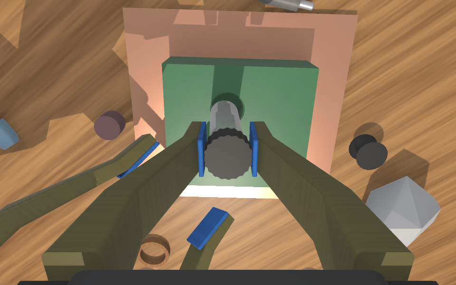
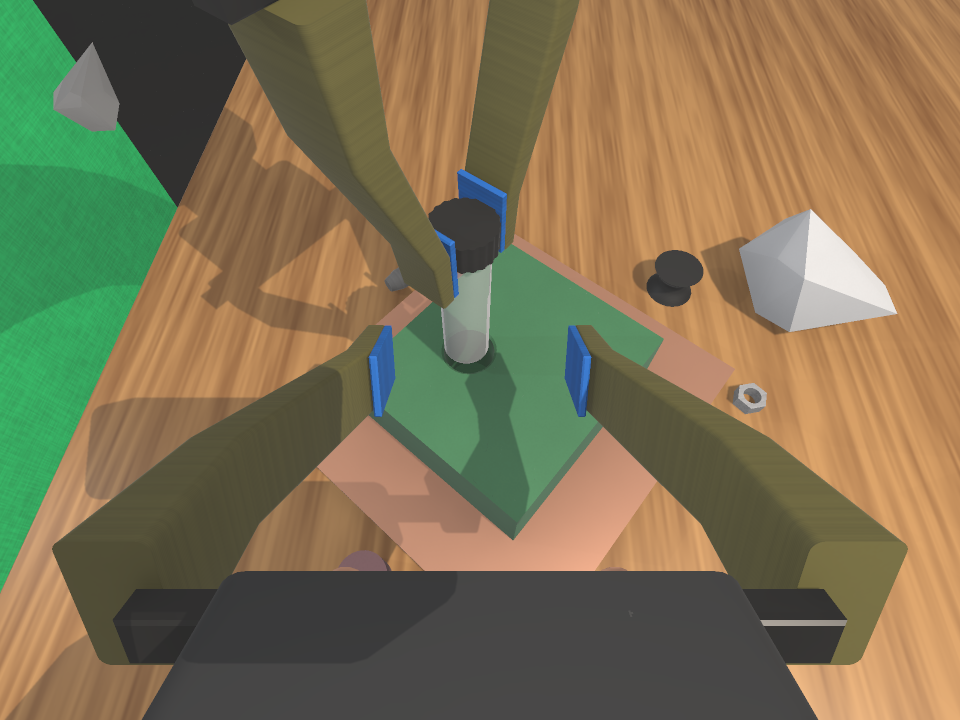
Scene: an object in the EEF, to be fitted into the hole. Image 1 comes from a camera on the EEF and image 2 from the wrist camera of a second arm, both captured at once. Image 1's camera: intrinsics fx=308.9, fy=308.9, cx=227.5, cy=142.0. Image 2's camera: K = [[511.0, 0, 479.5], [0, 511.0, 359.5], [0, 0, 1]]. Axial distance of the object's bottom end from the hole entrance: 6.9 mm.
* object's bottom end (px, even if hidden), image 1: (224, 113)
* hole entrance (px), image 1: (227, 109)
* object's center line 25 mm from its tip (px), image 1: (225, 126)
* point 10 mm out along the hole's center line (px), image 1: (227, 113)
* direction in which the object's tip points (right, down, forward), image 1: [-0.04, -0.39, 0.92]
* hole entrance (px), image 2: (469, 349)
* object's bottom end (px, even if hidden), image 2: (466, 345)
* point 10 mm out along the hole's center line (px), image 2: (468, 337)
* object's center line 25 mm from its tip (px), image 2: (465, 310)
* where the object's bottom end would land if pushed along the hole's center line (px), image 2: (467, 354)
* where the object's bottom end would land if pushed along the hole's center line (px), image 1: (224, 110)
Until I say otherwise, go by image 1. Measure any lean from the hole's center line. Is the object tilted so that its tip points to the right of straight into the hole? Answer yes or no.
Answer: no
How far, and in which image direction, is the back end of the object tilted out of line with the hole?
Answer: 2.3° to the right
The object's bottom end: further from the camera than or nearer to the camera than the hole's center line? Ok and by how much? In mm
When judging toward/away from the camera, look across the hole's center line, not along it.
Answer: 0.7 mm further
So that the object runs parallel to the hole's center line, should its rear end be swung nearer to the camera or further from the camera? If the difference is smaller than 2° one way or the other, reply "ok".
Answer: ok
